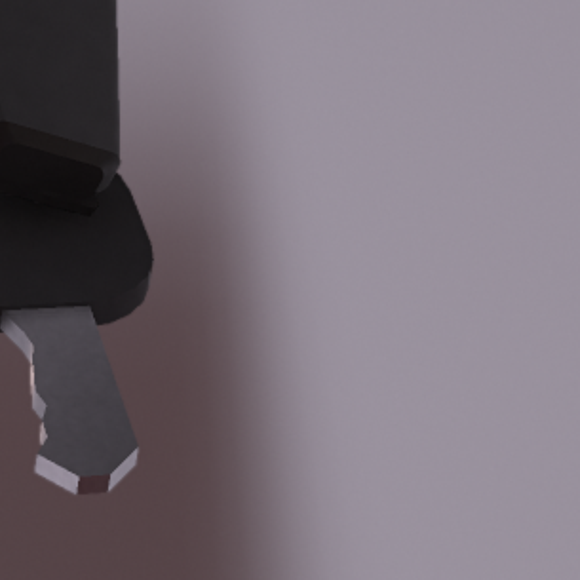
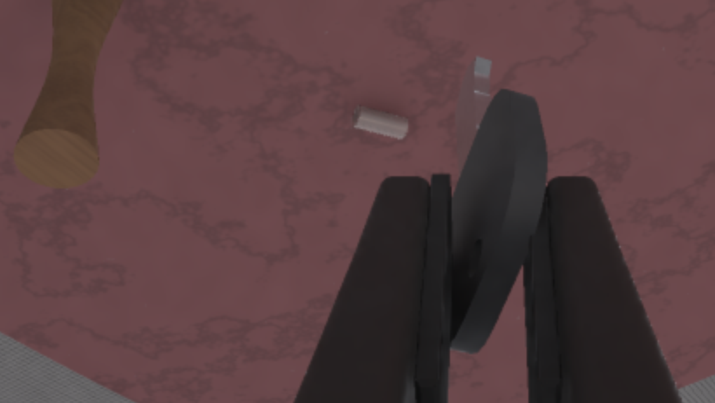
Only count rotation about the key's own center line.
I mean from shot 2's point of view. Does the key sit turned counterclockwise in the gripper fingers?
No
